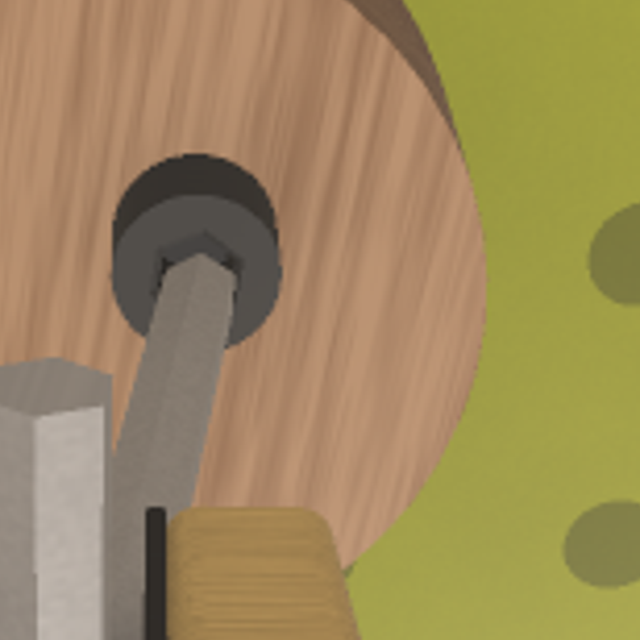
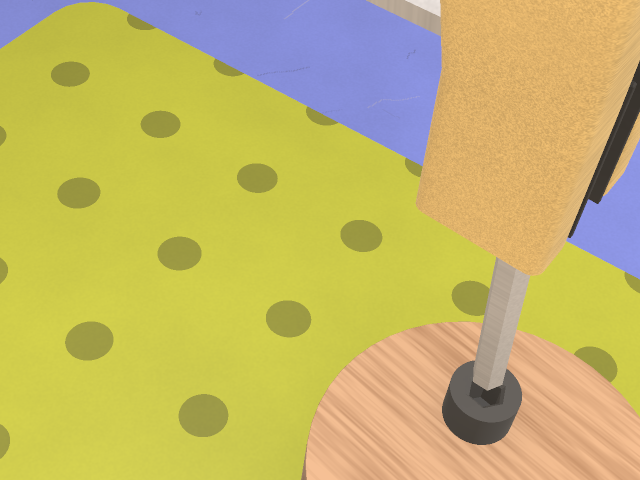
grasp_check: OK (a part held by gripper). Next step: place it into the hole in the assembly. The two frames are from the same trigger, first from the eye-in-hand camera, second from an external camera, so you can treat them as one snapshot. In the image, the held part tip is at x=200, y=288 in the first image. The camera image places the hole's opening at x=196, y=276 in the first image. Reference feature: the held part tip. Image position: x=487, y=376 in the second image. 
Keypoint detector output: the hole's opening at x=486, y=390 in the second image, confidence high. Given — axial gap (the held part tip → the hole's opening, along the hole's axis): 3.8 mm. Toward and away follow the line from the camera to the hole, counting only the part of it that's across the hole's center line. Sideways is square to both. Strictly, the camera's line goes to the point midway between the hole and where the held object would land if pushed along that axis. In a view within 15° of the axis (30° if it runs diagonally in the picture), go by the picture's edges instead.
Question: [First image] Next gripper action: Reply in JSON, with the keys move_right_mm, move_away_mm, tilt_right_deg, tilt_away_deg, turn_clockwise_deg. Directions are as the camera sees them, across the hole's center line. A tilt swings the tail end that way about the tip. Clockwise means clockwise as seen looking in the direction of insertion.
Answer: {"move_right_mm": -0.2, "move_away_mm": 0.7, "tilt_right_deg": 6, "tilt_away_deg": 3, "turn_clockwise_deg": 8}
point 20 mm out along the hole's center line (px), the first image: x=201, y=390
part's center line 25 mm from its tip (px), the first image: x=166, y=422
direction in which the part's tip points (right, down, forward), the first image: [0.12, -0.57, 0.81]
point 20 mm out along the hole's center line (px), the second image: x=509, y=330
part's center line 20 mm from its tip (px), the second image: x=500, y=320
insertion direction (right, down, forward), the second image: [-0.09, 0.65, 0.76]
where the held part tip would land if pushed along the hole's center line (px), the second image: x=483, y=387
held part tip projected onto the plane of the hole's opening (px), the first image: x=199, y=268
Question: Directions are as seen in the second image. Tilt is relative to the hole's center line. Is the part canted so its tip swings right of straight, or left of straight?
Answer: Right
